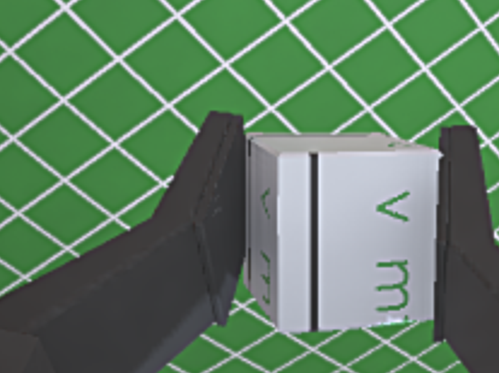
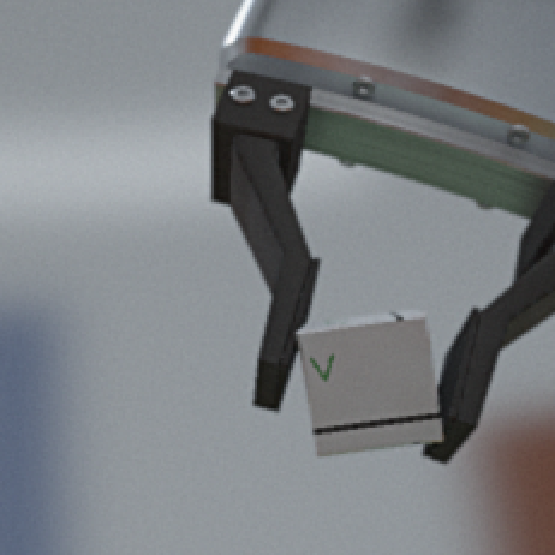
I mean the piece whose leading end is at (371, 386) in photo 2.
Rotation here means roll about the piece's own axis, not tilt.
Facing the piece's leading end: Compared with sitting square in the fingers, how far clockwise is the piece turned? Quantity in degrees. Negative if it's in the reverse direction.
-25
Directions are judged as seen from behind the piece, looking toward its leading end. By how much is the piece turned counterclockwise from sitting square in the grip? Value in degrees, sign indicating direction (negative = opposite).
-25
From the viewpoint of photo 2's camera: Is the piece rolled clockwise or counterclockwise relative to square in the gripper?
counterclockwise
